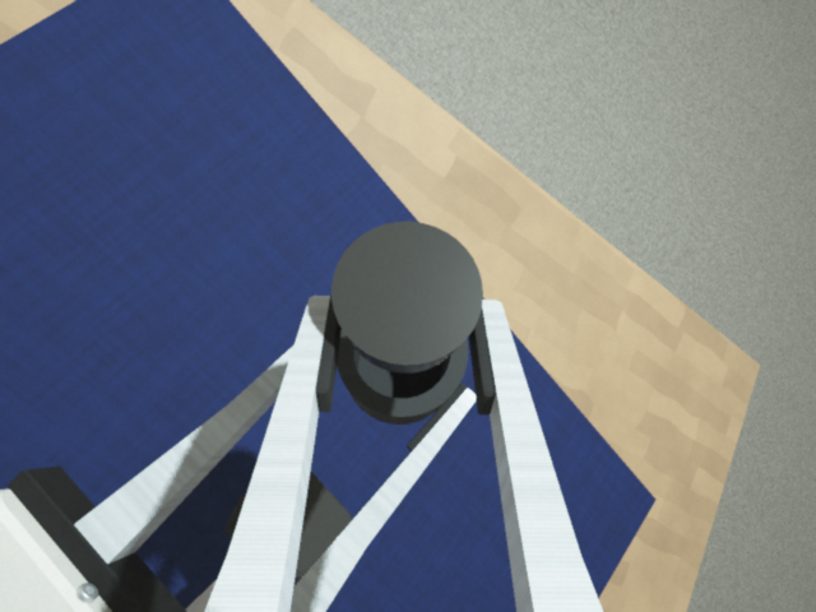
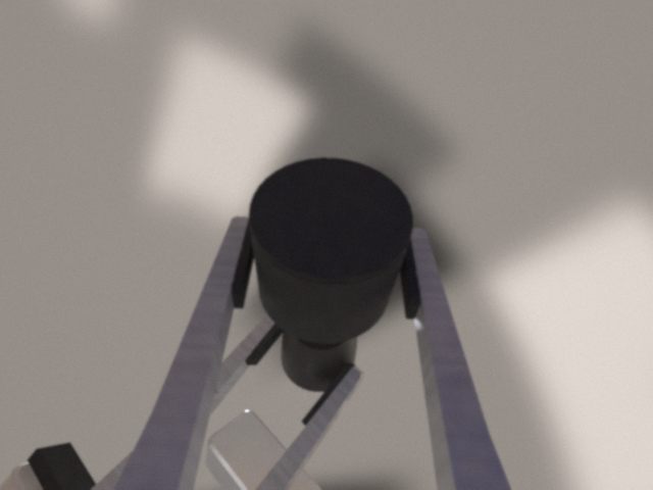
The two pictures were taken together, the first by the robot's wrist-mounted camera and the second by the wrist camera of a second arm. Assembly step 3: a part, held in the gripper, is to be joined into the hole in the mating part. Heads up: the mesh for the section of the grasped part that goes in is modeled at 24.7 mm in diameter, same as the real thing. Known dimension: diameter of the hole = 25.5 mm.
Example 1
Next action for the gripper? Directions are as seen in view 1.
It's lined up and straight, so guide it straight in.
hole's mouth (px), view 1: (402, 348)
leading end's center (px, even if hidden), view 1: (403, 326)
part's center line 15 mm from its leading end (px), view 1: (405, 305)
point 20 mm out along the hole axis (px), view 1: (404, 329)
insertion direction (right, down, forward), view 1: [-0.04, 0.30, 0.95]
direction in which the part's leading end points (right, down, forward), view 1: [-0.04, 0.31, 0.95]
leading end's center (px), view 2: (321, 321)
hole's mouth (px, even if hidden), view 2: (324, 282)
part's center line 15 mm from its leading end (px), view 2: (319, 342)
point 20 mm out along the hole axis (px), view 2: (321, 319)
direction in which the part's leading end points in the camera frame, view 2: [0.06, -0.63, -0.77]
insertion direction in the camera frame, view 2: [0.06, -0.63, -0.77]
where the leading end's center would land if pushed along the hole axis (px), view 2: (325, 281)
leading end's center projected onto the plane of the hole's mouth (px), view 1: (401, 347)
